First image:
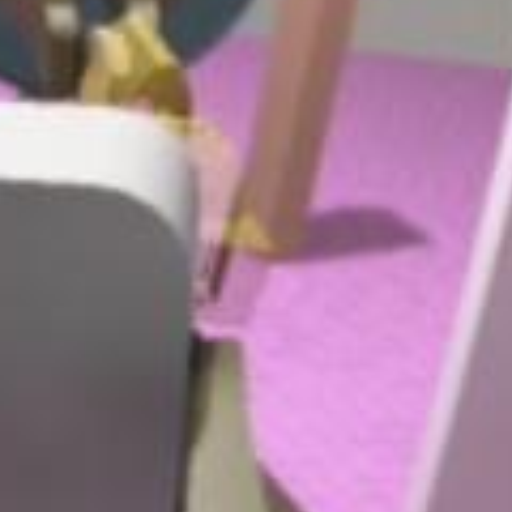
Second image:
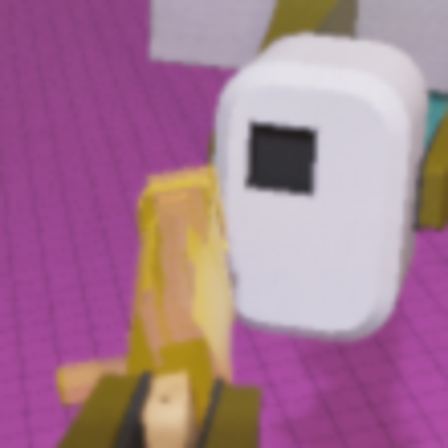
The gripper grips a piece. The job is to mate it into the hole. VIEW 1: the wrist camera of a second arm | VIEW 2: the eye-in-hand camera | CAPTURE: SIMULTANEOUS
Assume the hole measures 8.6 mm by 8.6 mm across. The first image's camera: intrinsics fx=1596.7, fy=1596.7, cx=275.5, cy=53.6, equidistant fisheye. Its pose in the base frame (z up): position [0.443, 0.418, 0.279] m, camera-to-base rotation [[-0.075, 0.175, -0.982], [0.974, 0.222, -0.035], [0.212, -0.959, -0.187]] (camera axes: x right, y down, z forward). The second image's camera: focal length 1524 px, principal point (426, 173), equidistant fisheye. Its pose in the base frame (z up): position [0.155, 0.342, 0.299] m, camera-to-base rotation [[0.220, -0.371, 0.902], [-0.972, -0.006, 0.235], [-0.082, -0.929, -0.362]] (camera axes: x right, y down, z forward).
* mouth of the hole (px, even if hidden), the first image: (97, 223)
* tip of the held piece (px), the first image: (220, 285)
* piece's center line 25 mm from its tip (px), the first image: (162, 185)
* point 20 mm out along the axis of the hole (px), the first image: (118, 143)
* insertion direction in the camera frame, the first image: [0.00, 0.29, -0.96]
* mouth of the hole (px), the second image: (281, 158)
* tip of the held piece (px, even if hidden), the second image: (188, 200)
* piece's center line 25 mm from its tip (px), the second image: (185, 280)
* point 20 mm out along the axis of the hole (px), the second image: (240, 209)
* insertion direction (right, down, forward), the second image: [0.13, -0.28, 0.95]
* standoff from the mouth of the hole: 2.0 mm
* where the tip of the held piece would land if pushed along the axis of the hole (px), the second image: (193, 196)
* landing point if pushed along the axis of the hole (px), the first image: (219, 295)
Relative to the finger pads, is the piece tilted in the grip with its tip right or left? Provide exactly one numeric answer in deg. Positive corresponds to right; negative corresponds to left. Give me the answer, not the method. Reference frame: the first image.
7
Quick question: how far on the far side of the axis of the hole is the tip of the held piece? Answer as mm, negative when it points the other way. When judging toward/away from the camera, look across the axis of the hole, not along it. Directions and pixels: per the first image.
4.8
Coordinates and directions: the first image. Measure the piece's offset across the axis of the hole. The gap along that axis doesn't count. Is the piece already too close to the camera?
No
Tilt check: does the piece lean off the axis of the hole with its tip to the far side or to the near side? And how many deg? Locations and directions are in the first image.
3 degrees to the near side
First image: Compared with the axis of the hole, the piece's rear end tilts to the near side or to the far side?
far side
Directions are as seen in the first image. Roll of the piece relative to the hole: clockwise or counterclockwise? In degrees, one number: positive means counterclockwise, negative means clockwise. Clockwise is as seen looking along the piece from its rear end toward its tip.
13
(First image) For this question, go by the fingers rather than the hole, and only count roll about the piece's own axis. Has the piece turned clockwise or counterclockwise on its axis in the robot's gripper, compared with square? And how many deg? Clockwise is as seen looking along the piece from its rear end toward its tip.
12 degrees counterclockwise
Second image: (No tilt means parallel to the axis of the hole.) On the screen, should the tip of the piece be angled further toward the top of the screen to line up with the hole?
No
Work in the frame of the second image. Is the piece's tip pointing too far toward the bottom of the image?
No
